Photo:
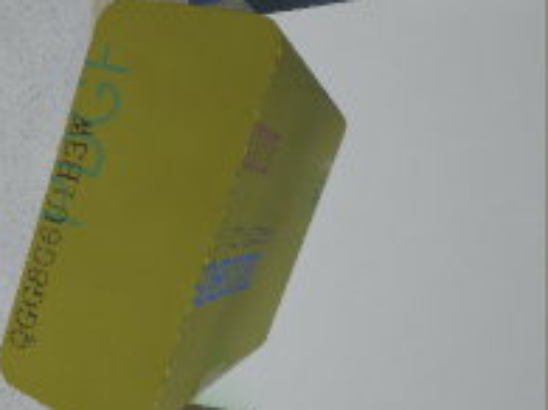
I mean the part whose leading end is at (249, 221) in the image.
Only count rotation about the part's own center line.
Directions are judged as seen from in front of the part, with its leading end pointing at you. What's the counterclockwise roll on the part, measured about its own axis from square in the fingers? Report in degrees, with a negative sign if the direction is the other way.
18
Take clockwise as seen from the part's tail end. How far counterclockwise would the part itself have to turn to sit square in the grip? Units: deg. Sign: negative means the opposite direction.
18
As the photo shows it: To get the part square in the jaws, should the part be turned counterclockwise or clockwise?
Counterclockwise
